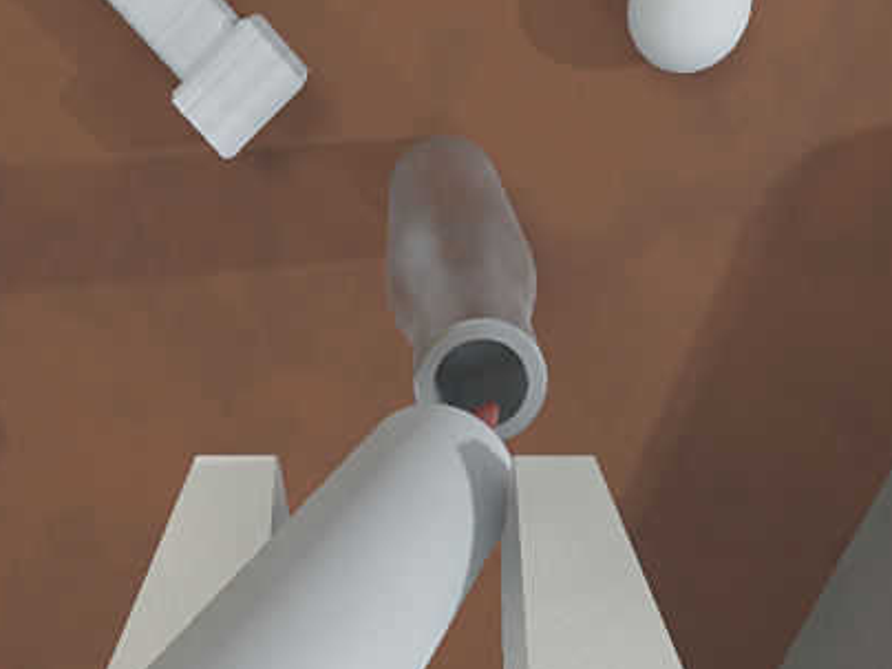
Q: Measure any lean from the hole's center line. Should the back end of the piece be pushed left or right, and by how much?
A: Right, 18°
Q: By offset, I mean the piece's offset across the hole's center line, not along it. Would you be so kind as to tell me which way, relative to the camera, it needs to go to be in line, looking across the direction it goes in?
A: Toward the camera
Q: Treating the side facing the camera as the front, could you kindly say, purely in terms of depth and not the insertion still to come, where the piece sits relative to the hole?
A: Behind it
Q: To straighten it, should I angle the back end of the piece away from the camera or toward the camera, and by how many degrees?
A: Away from the camera, 4 degrees
